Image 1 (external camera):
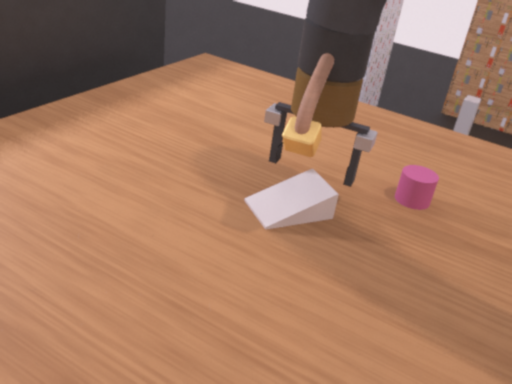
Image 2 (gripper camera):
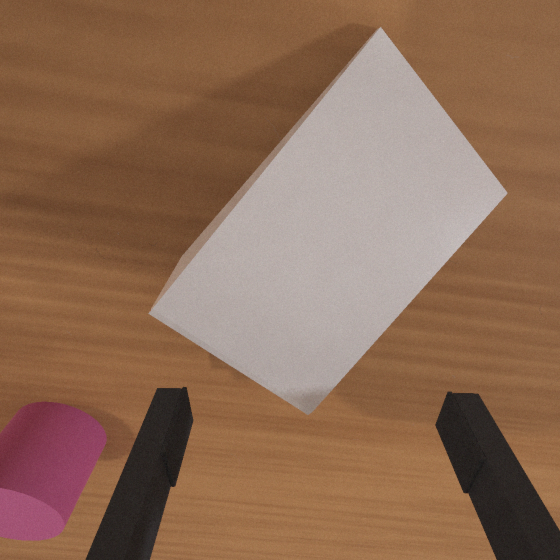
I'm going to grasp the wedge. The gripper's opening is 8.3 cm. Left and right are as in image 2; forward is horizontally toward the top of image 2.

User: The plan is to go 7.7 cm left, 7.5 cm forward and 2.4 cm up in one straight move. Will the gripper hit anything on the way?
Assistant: No
